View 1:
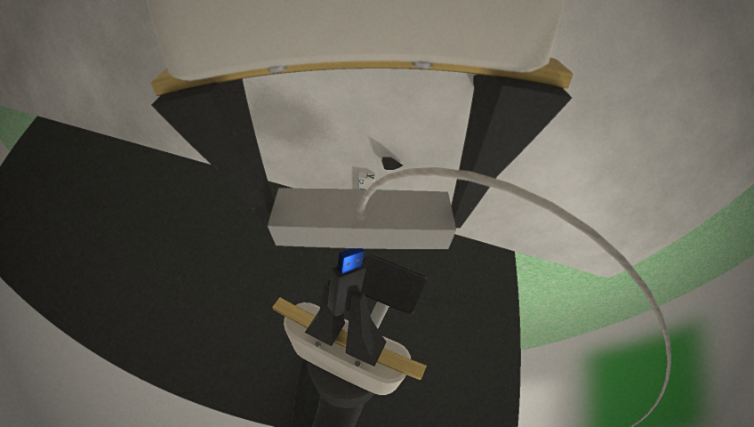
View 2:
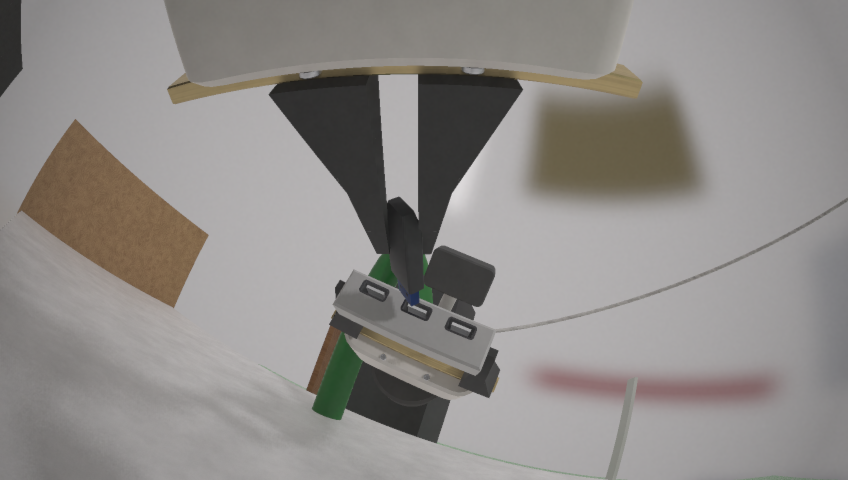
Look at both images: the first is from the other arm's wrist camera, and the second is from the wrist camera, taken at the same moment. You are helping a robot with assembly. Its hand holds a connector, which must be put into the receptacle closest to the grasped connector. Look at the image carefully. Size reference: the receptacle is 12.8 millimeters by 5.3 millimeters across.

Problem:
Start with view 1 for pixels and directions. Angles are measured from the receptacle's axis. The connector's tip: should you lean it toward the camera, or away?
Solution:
toward
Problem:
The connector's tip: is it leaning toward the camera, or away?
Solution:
away
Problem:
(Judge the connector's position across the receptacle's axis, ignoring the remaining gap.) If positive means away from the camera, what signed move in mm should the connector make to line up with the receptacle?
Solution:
+1 mm
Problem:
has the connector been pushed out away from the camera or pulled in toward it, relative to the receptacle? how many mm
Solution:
pulled in toward the camera, 1 mm
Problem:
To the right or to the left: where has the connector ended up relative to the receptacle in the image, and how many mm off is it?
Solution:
To the left, 5 mm
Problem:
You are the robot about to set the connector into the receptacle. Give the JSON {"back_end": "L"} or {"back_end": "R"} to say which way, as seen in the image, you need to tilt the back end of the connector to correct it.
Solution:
{"back_end": "R"}
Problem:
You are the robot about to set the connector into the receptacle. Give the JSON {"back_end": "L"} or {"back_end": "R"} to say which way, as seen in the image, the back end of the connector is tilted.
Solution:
{"back_end": "L"}
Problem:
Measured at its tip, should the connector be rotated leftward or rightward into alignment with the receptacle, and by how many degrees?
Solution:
Leftward, 9°
